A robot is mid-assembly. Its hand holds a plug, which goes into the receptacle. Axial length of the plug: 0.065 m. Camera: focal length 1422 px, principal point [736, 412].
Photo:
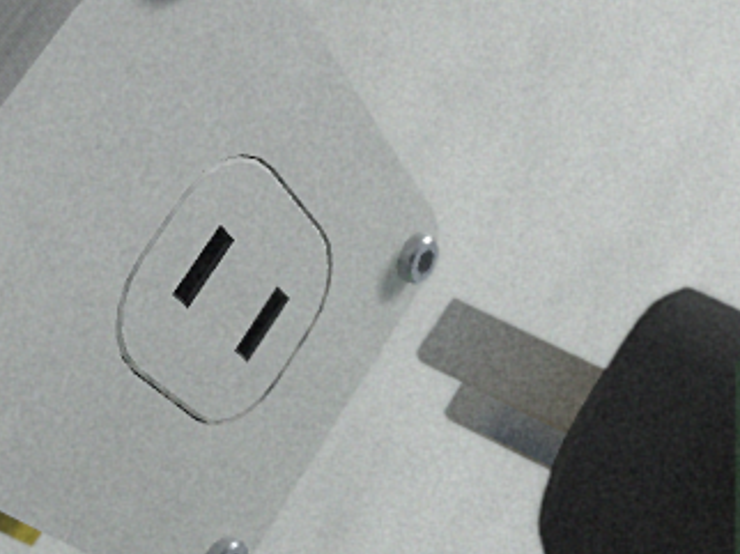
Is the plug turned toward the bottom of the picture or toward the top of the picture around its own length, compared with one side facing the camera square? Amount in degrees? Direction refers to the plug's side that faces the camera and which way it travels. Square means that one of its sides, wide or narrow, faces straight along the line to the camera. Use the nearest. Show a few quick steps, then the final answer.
Across its leading end, its midline runs from [428, 387] to [465, 331]
Square to the camera, that would run from [431, 390] to [462, 328]
So it's rolled about 18° toward the top of the picture
Answer: Up, 18°
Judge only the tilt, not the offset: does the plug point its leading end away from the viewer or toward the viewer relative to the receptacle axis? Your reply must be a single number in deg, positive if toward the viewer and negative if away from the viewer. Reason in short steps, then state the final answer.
Leading end at [447, 359]
20 mm back along its center line: [638, 452]
If it were straight, that would be at [635, 446]
The difference has a component of 6.0 px away from the viewer
At about 3.57 px/mm, that's 6.0 / 3.57 = 1.7 mm
Its rear end leans asin(1.7 / 20) = 5° that way, so its leading end points toward the viewer
Answer: 5
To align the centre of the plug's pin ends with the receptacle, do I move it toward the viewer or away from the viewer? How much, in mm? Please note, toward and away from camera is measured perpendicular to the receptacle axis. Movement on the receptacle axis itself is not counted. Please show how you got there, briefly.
Leading end at [447, 359], receptacle at [234, 296]
Gap along the axis ≈ 23.6 mm
Pushed straight in, it lands at [243, 264]
Its miss has a component of 6.3 px toward the viewer
Scale that way ≈ 6.31 px/mm
Offset = 6.3 / 6.31 = 1.0 mm
Answer: Away, 1.0 mm
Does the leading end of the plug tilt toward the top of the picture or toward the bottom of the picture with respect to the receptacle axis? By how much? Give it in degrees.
Up, 1°
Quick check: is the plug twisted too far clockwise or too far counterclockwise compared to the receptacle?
clockwise
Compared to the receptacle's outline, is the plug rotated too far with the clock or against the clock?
with
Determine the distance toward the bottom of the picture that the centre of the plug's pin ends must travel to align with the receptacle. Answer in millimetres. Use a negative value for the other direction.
3.1
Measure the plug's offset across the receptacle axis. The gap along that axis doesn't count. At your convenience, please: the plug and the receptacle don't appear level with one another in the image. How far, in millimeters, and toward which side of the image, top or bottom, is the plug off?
Toward the top, 3.1 mm
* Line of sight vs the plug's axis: 68°
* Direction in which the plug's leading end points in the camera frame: [-0.89, -0.42, 0.18]
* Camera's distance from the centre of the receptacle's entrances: 14.6 cm
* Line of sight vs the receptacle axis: 55°
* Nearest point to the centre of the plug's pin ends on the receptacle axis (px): [436, 392]
